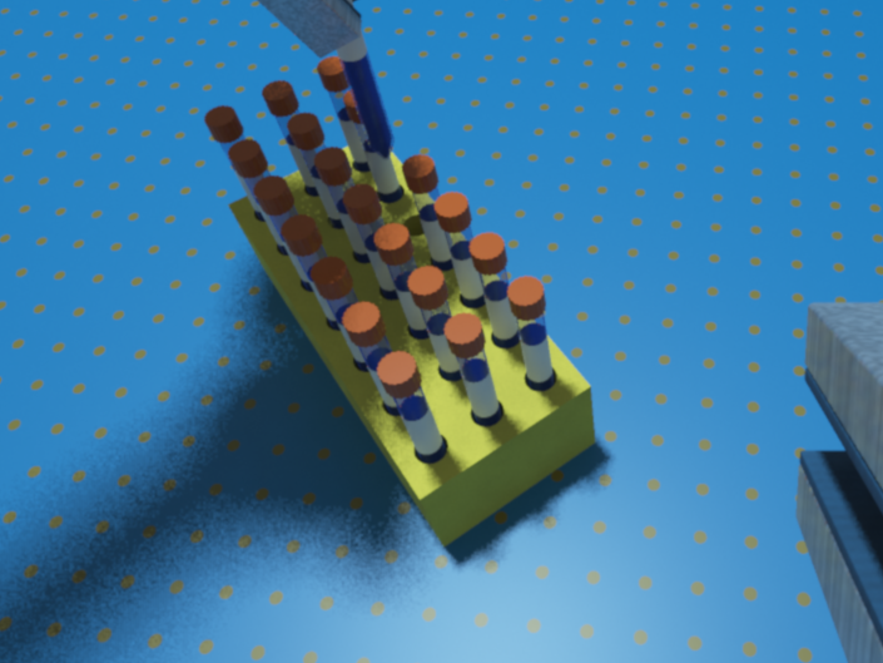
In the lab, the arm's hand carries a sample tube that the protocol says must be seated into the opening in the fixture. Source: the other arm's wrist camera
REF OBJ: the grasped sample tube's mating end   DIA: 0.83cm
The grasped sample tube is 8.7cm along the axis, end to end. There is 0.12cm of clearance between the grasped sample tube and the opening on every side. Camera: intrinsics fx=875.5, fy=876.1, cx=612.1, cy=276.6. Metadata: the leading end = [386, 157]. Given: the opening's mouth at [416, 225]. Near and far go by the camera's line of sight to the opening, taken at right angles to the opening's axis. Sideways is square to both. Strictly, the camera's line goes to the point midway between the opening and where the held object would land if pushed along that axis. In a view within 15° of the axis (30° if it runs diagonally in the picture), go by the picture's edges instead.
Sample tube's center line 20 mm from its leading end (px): [371, 111]
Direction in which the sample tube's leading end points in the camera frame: [0.02, 0.60, 0.80]
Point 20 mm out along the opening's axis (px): [405, 188]
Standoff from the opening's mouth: 42.8 mm
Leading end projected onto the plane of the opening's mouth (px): [413, 240]
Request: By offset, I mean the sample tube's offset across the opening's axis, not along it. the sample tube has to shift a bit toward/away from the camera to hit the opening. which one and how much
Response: away, 6.7 mm
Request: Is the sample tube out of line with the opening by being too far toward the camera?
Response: Yes
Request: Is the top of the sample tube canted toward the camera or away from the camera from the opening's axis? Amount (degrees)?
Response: 0.0°
